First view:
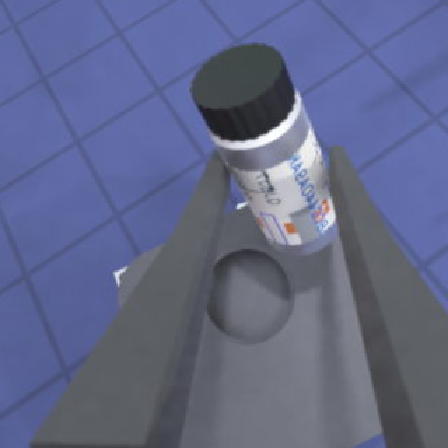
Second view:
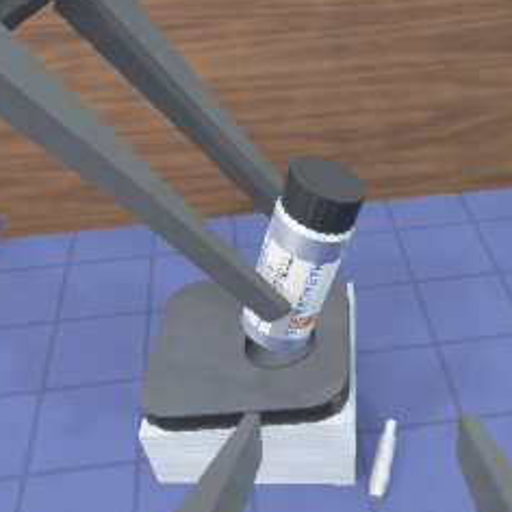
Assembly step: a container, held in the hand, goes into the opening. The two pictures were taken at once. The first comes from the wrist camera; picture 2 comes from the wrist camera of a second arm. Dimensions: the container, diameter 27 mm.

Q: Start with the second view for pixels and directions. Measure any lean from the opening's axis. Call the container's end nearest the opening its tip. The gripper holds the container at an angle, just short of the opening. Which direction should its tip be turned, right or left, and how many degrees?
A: Right, 26 degrees

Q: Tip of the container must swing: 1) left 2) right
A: 2

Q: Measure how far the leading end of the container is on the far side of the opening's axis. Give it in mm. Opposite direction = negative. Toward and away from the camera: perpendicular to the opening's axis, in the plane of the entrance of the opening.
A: -31

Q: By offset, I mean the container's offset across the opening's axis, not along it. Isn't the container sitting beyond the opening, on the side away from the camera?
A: No
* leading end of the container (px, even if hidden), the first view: (304, 224)
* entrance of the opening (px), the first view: (246, 293)
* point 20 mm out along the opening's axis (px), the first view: (238, 287)
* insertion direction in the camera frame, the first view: [0.12, 0.36, 0.92]
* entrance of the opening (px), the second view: (279, 338)
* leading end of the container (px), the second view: (274, 329)
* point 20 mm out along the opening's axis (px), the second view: (270, 306)
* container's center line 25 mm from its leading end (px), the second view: (291, 281)
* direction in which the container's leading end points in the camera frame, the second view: [-0.32, 0.62, 0.71]
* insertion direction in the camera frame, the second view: [0.14, 0.63, 0.77]
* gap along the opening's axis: 34 mm
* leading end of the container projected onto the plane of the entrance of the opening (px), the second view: (290, 386)
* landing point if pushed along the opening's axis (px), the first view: (307, 242)
